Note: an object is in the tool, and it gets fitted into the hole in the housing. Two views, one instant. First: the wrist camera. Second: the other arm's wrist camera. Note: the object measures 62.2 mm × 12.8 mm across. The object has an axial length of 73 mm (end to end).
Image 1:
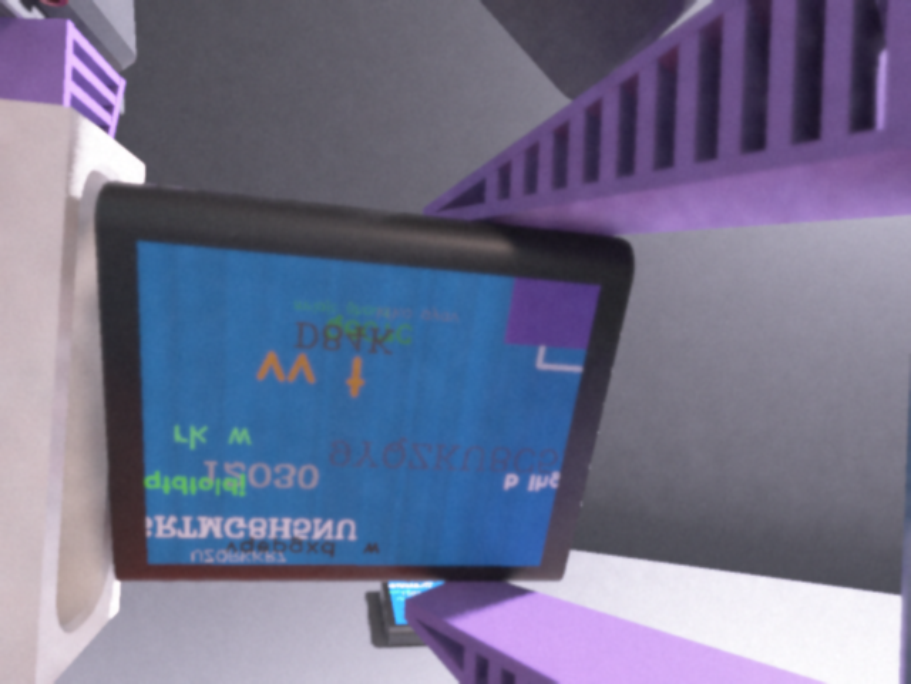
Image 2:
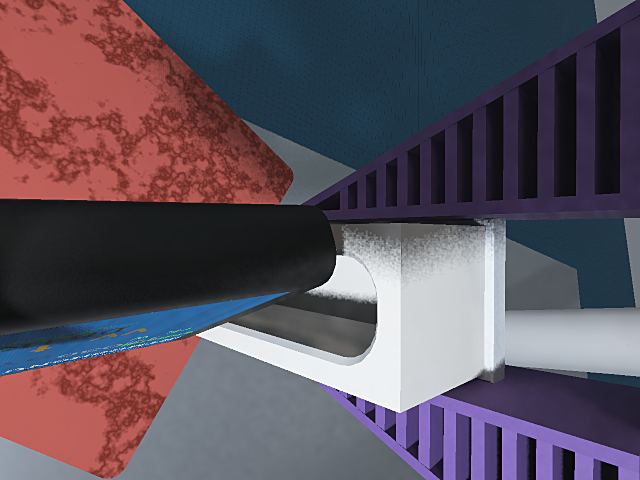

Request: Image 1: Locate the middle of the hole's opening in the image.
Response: [97, 394]

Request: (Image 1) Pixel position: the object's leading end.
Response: [121, 395]

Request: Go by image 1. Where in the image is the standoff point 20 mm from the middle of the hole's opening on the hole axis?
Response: [237, 399]

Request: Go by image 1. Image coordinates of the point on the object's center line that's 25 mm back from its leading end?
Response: [295, 405]

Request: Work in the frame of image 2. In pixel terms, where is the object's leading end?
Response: [232, 286]

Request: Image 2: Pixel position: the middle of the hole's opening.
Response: [248, 290]

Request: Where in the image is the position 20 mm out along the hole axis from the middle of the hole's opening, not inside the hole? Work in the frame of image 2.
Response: [150, 300]

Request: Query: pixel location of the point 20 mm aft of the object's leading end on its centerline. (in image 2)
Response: [127, 299]

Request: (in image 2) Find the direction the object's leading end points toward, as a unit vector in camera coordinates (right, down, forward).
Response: [0.75, -0.03, 0.66]

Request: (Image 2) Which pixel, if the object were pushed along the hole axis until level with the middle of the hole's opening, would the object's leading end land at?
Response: [248, 285]

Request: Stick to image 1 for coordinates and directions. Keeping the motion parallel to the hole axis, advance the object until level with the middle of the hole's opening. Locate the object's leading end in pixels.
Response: [93, 394]

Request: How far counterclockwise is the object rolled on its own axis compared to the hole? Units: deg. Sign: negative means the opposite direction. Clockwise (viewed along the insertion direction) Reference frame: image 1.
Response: 19

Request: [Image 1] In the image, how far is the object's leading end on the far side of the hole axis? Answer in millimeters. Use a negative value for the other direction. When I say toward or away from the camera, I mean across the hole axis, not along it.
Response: -1.2

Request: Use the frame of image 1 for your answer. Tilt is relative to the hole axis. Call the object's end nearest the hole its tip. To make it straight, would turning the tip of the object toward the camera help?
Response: No

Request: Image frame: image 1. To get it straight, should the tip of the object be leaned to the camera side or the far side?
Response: Lean it 2° to the far side.

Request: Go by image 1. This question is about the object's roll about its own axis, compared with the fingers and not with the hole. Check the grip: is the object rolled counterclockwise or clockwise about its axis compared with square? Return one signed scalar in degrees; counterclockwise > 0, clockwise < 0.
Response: 19

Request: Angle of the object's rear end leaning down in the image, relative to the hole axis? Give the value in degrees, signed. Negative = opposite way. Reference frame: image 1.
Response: 1
